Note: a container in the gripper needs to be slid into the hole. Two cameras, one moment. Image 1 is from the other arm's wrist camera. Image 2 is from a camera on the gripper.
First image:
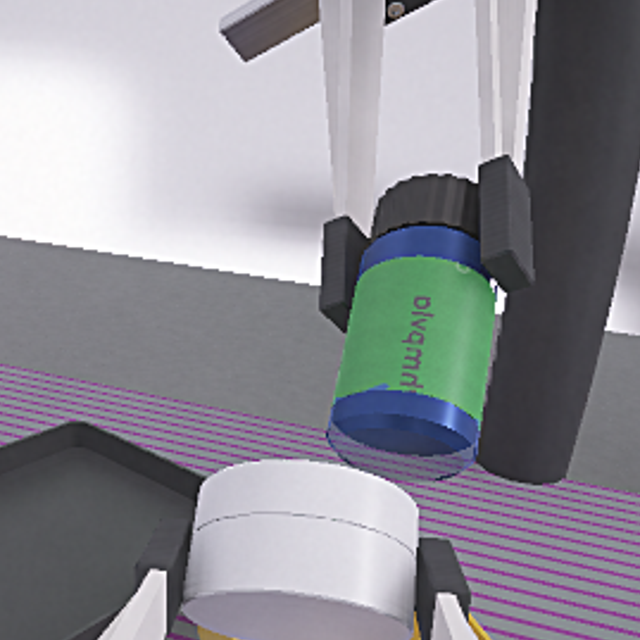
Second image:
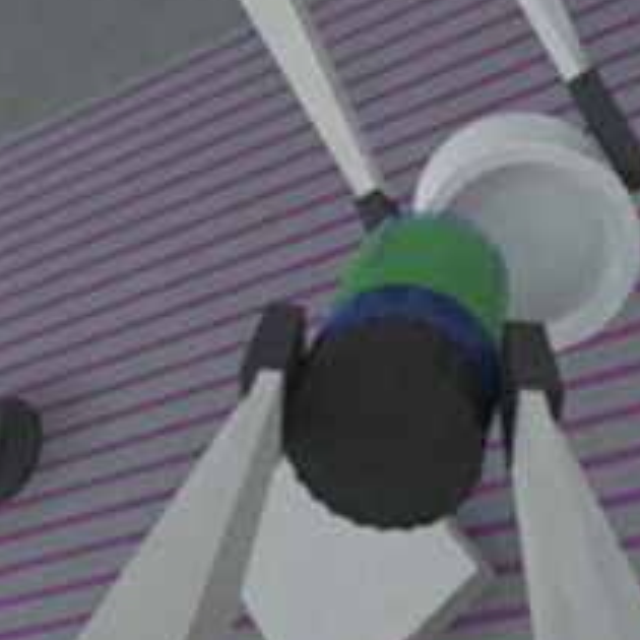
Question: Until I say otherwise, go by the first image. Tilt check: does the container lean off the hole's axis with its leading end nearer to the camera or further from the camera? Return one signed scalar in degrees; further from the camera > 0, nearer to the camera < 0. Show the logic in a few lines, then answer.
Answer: Leading end at [397, 456]
50 mm back along its center line: [433, 243]
If it were straight, that would be at [408, 249]
The difference has a component of 7.8 px nearer to the camera
At about 3.13 px/mm, that's 7.8 / 3.13 = 2.5 mm
Its back end leans asin(2.5 / 50) = 3° that way, so its leading end points further from the camera
Answer: 3
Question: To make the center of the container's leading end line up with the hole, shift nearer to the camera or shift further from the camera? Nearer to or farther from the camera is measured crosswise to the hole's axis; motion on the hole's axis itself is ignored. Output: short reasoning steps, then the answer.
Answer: The first image: leading end at [397, 456], hole at [307, 505]
The second image: leading end at [431, 279], hole at [526, 253]
Let g be the gap along the axis, d the offset away from the first image's camera, and s the offset to the right in the first image
s ≈ 16.6 mm
In the first image it looks 11.2 mm out along the axis: 0.93 g - 0.37 d + 0.02 s = 11.2
In the second image it looks 1.0 mm out along the axis: 0.37 g + 0.9 d + 0.21 s = 1.0
Solving: g = 9.1 mm, d = -6.5 mm
Answer: Further
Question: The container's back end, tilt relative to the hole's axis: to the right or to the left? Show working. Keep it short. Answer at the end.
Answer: Leading end at [397, 456]
50 mm back along its center line: [433, 243]
If it were straight, that would be at [408, 249]
The difference has a component of 23.5 px to the right
At about 4.74 px/mm, that's 23.5 / 4.74 = 5.0 mm
Its back end leans asin(5.0 / 50) = 6° that way, so its leading end points to the left
Answer: Right
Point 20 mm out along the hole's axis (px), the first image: [316, 416]
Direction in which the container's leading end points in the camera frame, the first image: [-0.22, 0.91, -0.35]
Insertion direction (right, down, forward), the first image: [-0.13, 0.90, -0.41]
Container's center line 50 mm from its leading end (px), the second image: [389, 418]
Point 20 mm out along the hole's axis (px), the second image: [536, 296]
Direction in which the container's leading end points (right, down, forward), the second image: [0.21, -0.34, 0.92]
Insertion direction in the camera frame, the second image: [0.10, -0.34, 0.94]
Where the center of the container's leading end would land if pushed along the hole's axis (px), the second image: [431, 261]
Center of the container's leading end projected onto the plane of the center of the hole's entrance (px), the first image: [395, 500]
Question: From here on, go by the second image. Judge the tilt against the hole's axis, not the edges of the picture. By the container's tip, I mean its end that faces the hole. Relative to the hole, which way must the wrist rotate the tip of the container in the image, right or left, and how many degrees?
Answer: Left, 6 degrees
